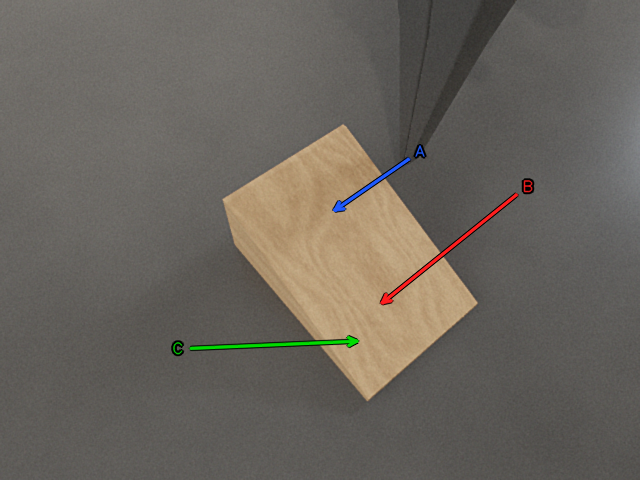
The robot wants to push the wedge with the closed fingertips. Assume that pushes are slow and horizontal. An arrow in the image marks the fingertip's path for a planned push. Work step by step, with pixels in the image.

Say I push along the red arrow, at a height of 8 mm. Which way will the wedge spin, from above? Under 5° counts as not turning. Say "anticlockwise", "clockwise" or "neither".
Center of mass: (334, 241)
Path: (516, 194) to (382, 302)
Looking along the push, its line passes 29 mm left of the center of mass.
Pushing on the left turns it clockwise.
Answer: clockwise
